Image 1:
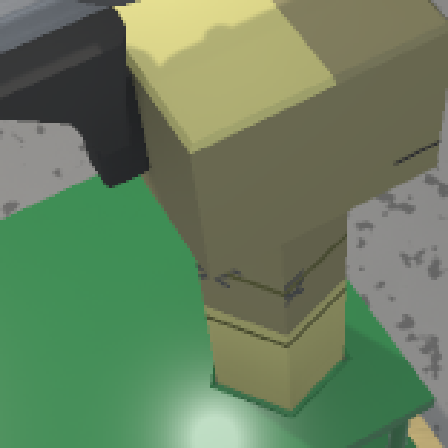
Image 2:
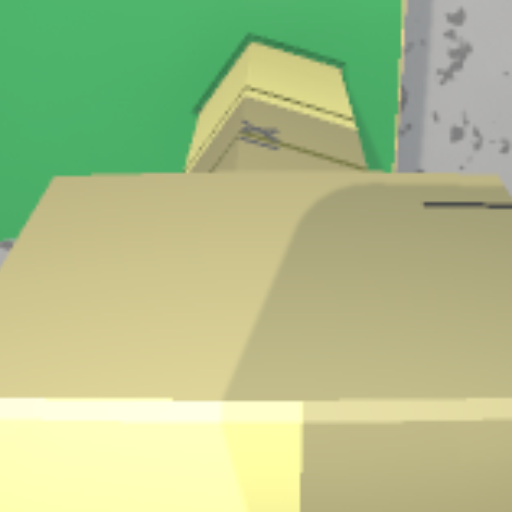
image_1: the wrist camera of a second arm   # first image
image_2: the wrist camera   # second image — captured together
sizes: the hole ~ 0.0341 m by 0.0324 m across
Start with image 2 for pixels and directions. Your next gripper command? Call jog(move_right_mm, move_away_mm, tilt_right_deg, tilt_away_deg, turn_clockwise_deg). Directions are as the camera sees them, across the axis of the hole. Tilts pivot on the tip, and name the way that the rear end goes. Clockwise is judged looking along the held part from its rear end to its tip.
jog(0.0, 0.1, 0, 0, 0)
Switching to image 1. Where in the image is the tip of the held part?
[276, 351]
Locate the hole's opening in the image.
[276, 352]
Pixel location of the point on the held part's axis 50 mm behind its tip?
[268, 242]
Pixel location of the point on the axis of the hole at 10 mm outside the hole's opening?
[275, 332]
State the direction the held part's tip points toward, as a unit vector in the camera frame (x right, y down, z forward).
[0.03, 0.49, 0.87]
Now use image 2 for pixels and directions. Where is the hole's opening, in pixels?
[276, 111]
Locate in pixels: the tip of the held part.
[276, 111]
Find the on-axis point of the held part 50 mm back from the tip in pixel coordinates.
[276, 213]
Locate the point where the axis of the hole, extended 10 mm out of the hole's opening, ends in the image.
[276, 127]
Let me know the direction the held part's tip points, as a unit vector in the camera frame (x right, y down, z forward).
[0.01, -0.58, 0.81]
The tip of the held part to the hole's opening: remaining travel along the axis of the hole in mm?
0.2 mm
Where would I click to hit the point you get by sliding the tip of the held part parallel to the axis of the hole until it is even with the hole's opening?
[276, 111]
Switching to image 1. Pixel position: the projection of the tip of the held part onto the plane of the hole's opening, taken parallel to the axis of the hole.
[276, 352]
